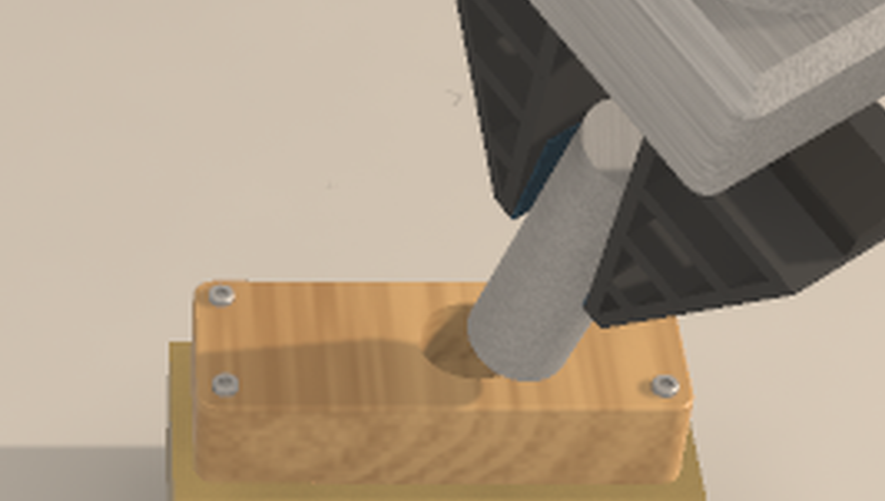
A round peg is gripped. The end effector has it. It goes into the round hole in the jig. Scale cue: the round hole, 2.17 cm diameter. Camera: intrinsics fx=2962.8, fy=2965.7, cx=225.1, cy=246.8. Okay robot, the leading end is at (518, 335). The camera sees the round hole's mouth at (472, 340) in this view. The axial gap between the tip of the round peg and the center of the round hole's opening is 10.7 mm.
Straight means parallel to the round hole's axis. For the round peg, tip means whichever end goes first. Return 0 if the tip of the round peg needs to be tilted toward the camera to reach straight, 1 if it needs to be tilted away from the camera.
0
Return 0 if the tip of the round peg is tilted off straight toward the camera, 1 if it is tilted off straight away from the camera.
1
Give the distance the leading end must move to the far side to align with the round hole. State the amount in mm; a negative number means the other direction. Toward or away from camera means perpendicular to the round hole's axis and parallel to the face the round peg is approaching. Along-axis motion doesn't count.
8.5
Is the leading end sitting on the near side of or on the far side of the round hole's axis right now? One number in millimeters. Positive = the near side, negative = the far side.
8.5
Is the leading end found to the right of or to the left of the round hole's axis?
right
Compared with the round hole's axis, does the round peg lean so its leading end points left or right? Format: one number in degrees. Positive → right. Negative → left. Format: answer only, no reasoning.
-14
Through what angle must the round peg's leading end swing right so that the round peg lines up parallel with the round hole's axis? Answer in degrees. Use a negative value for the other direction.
14
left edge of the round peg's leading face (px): (467, 321)
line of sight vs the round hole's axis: 47 deg
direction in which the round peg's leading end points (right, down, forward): [-0.24, 0.54, 0.80]
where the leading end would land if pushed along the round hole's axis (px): (512, 376)
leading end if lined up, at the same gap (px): (477, 300)
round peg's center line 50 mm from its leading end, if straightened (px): (546, 132)
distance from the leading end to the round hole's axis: 12.1 mm
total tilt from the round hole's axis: 19 deg
